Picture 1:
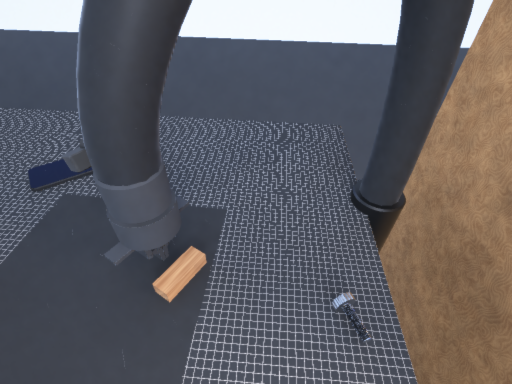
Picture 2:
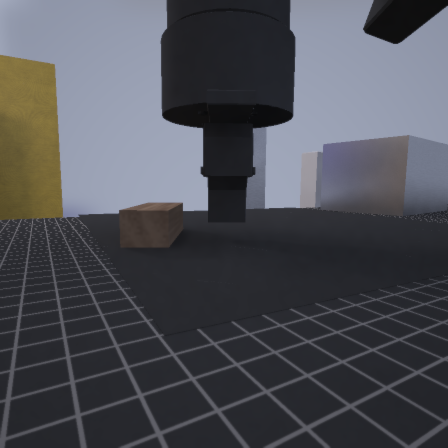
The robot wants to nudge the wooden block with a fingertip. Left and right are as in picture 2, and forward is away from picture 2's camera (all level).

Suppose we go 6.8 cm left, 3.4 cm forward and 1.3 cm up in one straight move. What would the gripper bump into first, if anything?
The wooden block
